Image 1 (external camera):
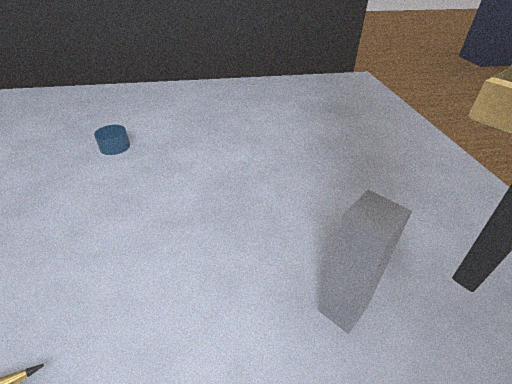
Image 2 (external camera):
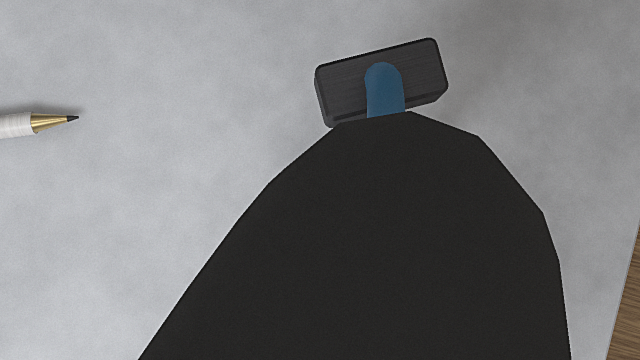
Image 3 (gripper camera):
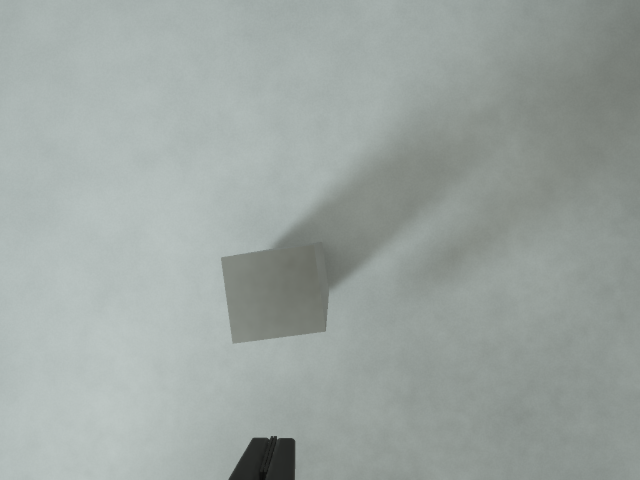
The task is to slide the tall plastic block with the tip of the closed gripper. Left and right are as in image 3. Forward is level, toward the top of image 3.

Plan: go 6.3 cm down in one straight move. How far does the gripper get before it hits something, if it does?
All the way
